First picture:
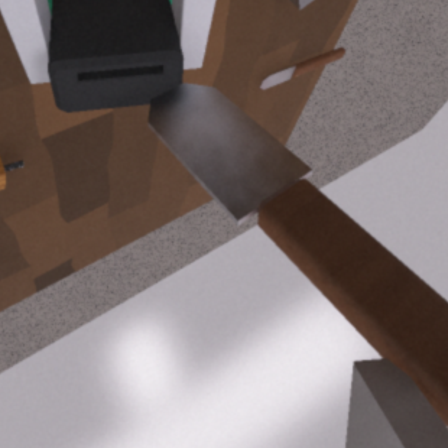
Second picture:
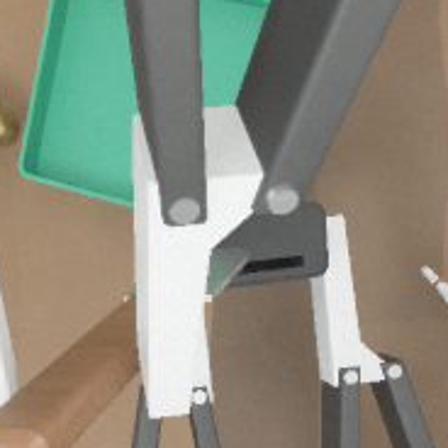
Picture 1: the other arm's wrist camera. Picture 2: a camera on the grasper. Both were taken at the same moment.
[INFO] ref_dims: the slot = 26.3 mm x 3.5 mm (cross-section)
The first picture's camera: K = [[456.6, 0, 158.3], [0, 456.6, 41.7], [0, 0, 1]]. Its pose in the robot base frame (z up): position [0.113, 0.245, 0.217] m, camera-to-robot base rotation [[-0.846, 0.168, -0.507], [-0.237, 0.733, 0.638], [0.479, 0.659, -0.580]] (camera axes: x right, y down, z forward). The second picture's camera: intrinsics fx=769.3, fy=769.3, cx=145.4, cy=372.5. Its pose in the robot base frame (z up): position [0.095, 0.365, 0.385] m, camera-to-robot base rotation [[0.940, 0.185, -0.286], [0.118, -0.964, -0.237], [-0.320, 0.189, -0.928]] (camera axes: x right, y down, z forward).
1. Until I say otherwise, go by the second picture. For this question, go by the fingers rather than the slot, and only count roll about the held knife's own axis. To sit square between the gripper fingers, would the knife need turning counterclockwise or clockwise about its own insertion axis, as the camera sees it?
Clockwise
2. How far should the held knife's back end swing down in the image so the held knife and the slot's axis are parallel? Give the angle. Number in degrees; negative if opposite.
-11
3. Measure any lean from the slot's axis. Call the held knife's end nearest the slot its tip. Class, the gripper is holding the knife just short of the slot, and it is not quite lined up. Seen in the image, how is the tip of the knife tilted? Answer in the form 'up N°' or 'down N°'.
up 11°
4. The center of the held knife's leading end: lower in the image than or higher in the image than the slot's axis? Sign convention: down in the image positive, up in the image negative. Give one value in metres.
-0.0054
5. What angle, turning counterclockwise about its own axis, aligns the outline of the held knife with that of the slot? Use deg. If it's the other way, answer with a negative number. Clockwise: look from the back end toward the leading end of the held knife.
-1
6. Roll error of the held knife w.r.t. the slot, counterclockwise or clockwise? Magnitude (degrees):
1° counterclockwise
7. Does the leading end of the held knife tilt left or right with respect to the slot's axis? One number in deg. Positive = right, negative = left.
24
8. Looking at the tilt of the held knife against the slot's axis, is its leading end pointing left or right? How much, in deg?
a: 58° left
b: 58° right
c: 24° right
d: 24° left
c
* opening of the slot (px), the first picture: (121, 74)
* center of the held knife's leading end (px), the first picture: (167, 92)
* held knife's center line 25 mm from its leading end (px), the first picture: (218, 140)
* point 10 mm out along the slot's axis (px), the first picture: (123, 98)
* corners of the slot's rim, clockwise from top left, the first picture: (76, 74), (163, 66), (163, 73), (78, 82)
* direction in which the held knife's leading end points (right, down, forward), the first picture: [-0.55, -0.46, 0.70]
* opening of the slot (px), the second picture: (263, 266)
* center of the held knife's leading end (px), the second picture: (218, 250)
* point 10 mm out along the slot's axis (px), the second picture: (269, 269)
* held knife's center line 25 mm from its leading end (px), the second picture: (193, 274)
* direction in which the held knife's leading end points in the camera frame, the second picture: [0.37, -0.41, 0.84]
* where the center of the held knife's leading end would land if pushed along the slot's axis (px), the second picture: (217, 249)
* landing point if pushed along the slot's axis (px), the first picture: (166, 85)
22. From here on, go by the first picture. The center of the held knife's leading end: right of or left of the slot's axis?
right
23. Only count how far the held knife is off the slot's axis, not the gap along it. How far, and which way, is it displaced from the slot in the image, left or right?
13.5 mm right
